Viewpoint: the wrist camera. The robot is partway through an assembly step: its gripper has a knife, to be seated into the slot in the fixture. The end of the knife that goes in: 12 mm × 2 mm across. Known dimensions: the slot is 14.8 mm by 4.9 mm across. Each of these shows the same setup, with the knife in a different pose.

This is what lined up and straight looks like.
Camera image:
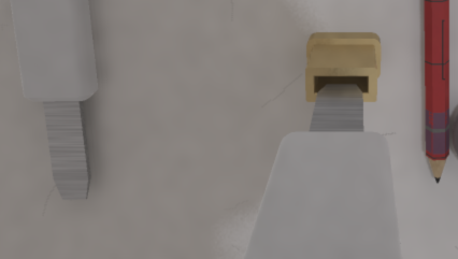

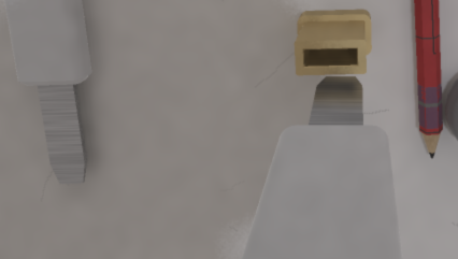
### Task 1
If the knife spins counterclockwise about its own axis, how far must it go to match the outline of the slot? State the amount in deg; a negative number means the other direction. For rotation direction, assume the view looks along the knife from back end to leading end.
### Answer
+1.5
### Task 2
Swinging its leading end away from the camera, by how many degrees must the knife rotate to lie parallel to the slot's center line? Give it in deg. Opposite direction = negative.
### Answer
+1.3
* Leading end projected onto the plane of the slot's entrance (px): (341,74)

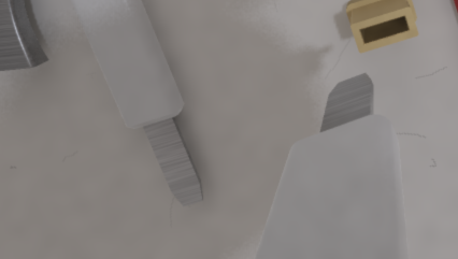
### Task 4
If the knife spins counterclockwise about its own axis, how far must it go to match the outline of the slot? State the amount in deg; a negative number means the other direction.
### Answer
-4.2
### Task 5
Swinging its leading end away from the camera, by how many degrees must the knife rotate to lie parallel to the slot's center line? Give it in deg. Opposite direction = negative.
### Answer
+1.0
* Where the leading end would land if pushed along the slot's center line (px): (353,54)
